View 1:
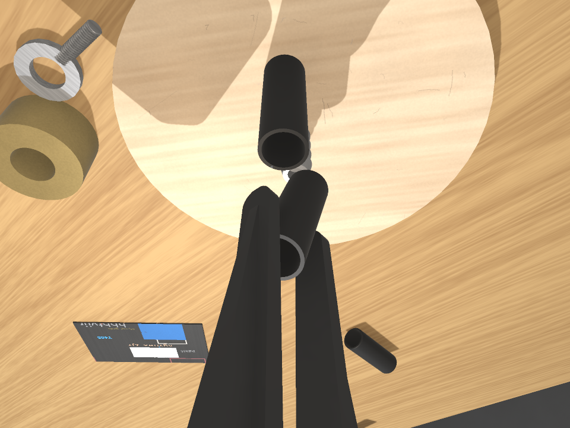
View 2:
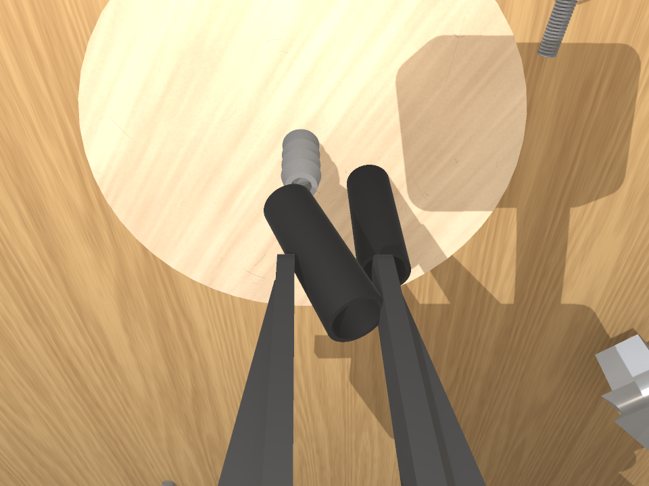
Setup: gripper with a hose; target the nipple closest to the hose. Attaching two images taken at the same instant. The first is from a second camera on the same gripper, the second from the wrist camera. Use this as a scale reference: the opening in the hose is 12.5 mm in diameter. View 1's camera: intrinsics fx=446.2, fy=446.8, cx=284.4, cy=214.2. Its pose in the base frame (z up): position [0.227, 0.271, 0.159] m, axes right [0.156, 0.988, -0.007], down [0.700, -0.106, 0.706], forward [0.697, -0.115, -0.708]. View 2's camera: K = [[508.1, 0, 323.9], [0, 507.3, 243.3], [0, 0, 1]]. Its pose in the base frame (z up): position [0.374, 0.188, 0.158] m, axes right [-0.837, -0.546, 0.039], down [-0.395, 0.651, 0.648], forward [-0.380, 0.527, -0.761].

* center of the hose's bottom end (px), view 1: (307, 188)
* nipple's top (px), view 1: (295, 174)
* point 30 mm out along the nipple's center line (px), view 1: (296, 236)
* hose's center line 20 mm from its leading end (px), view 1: (296, 214)
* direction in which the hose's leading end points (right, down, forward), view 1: [0.22, -0.46, 0.86]
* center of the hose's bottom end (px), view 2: (288, 205)
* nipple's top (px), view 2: (301, 186)
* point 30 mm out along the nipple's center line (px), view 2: (301, 255)
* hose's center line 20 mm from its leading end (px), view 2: (314, 249)
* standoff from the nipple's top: 6 mm
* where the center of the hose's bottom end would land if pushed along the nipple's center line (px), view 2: (288, 192)
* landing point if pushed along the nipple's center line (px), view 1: (307, 177)
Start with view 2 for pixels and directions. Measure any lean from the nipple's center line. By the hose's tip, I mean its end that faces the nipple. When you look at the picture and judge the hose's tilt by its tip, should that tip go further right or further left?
The tip should go further right.
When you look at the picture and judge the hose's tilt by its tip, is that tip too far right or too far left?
The tip is too far left.
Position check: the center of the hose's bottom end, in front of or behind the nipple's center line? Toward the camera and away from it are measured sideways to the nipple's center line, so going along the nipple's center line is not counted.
behind
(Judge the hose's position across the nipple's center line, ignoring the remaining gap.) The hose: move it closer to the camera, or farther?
Closer
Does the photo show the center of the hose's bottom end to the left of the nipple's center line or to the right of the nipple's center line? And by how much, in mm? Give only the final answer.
4 mm left
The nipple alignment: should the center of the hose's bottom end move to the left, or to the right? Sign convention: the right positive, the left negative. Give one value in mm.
+4
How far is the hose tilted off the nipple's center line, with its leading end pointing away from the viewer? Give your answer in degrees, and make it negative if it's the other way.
-1
